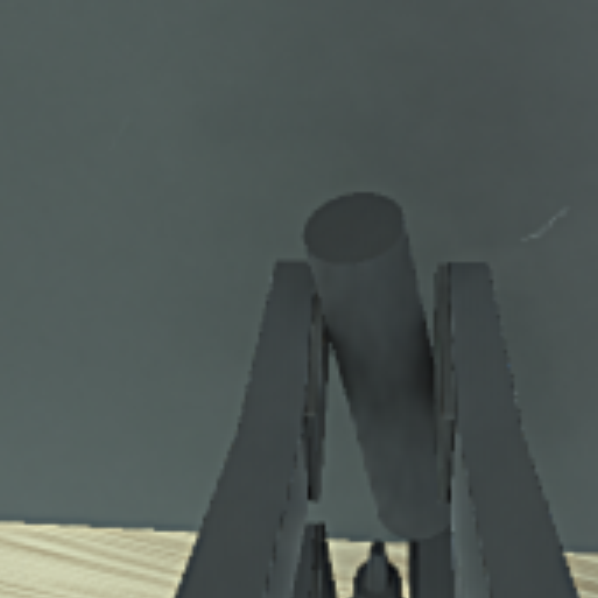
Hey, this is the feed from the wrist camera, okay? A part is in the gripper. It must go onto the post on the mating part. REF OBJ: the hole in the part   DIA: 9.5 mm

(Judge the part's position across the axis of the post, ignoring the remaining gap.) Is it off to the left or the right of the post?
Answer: right

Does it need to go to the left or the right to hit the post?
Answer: left

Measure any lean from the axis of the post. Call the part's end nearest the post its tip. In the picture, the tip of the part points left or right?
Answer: right
